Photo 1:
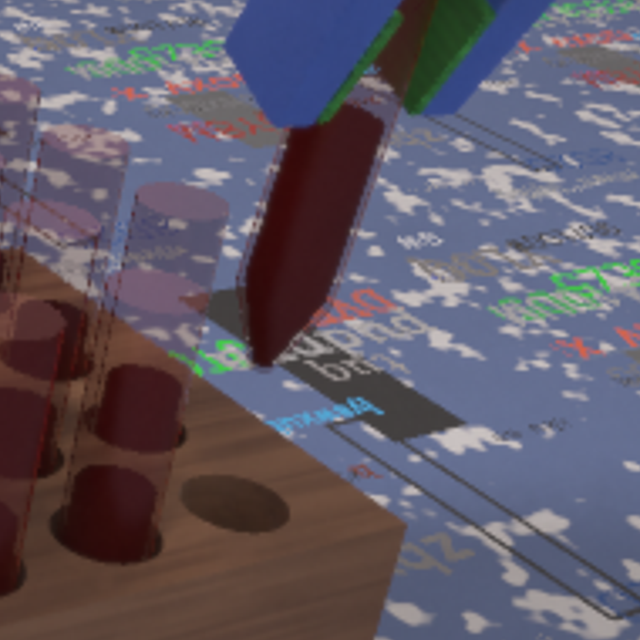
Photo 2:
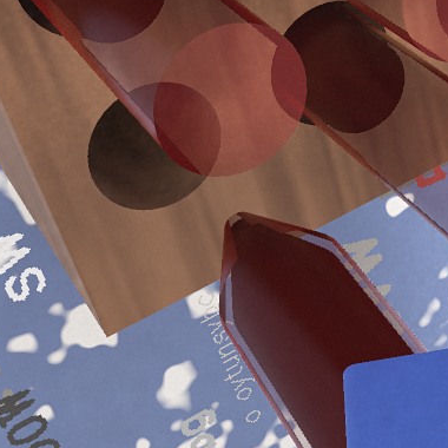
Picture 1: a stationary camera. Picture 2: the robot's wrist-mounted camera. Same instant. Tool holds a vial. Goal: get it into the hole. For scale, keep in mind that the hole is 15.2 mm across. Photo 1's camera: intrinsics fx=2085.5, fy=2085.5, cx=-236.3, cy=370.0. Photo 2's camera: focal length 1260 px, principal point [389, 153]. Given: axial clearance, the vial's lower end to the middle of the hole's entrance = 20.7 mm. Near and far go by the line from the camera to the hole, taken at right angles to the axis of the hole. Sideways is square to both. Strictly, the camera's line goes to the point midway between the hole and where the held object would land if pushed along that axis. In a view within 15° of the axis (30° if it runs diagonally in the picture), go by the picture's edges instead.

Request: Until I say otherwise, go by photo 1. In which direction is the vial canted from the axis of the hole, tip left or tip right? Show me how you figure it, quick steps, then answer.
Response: Tip at [259, 367]
30 mm back along its center line: [326, 162]
If it were straight, that would be at [309, 158]
The difference has a component of 17.3 px right
At about 8.17 px/mm, that's 17.3 / 8.17 = 2.1 mm
Its tail end leans asin(2.1 / 30) = 4° that way, so its tip points left
Answer: Left
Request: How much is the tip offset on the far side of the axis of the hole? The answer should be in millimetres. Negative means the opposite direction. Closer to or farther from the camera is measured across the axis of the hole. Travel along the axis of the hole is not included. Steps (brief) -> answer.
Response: Photo 1: tip at [259, 367], hole at [234, 502]
Photo 2: tip at [239, 226], hole at [156, 147]
Let g be the gap along the axis, d the offset away from photo 1's camera, and s the offset to the right in photo 1
s ≈ -1.0 mm
In photo 1 it looks 18.2 mm out along the axis: 0.87 g + 0.49 d = 18.2
In photo 2 it looks 10.9 mm out along the axis: 0.53 g + 0.76 d + 0.36 s = 10.9
Solving: g = 20.7 mm, d = 0.4 mm
Answer: 0.4
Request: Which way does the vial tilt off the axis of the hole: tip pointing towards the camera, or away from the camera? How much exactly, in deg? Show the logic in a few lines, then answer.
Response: If it were straight, the vial would be seen about 65° from end-on
It's seen about 64° from end-on
Its tail end leans 65 - 64 = 1° towards the camera, so its tip points away from the camera
Answer: Away, 1°
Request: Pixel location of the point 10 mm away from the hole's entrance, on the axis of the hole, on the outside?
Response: [249, 439]
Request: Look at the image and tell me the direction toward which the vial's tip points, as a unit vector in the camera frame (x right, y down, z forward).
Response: [-0.16, 0.86, 0.49]
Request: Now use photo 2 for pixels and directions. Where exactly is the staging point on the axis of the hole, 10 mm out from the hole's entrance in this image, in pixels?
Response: [190, 186]
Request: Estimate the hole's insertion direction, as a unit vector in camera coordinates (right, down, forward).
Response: [-0.50, -0.41, 0.77]
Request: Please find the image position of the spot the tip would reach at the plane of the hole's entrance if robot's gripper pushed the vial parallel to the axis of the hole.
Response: [162, 140]
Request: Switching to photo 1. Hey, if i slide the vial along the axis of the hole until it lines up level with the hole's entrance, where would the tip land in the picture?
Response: [227, 500]
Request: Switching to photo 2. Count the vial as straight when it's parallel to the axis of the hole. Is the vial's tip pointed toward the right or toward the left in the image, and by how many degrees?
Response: Toward the right, 4°
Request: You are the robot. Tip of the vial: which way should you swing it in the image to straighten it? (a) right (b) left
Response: b
